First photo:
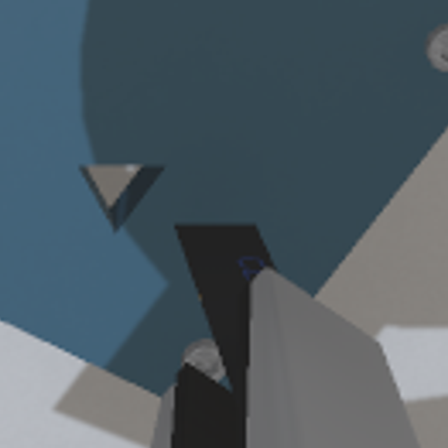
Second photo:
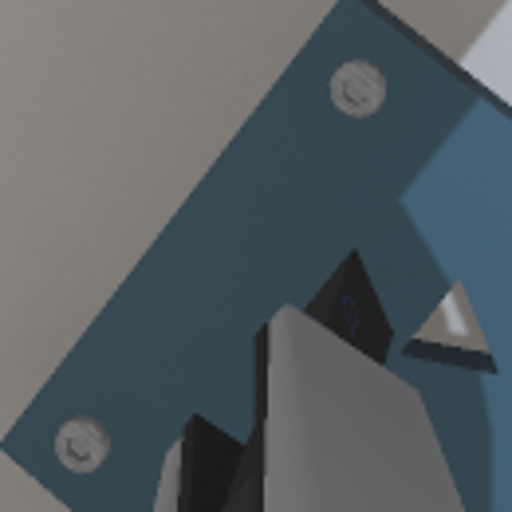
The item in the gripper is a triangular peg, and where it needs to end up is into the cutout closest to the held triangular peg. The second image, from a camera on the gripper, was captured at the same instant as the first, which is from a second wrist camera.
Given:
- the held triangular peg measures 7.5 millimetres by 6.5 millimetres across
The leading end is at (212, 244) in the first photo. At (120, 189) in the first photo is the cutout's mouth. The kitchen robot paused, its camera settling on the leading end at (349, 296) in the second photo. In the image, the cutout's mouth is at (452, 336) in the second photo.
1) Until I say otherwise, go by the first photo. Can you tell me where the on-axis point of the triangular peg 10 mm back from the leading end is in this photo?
(234, 303)

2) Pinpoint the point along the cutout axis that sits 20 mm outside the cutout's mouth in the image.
(154, 328)

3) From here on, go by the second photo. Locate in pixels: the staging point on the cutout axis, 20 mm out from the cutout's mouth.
(423, 439)

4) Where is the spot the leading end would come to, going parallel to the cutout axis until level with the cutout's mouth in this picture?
(357, 279)

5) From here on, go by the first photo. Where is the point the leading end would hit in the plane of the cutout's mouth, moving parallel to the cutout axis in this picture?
(203, 217)

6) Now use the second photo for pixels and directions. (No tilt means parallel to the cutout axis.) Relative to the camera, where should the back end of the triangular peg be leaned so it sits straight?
Toward the camera

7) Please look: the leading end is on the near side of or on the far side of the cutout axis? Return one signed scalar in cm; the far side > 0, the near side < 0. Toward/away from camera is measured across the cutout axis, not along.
-0.13

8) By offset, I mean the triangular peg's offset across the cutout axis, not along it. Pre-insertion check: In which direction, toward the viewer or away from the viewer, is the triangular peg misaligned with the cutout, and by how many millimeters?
Toward the viewer, 1.3 mm
